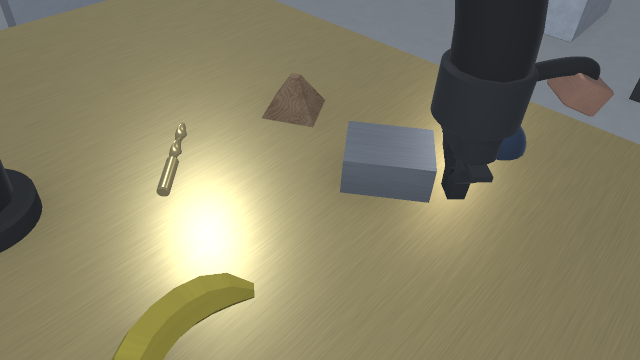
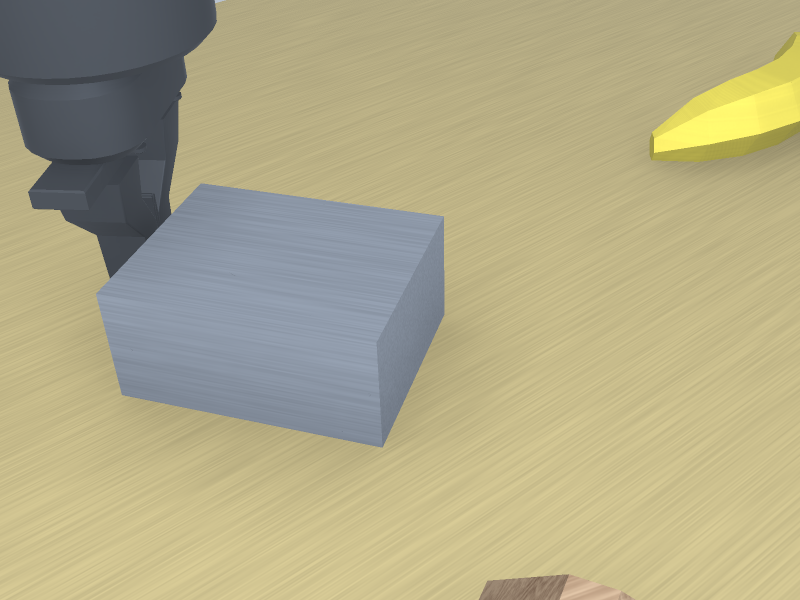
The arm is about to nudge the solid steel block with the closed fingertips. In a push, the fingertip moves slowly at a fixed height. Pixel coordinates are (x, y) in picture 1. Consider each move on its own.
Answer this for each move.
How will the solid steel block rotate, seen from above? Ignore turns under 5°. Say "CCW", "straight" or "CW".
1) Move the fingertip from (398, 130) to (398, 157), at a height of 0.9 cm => CW
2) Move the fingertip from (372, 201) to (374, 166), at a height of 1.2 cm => CW
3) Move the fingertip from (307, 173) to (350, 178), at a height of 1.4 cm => CCW
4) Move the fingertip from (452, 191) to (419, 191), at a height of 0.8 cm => CW
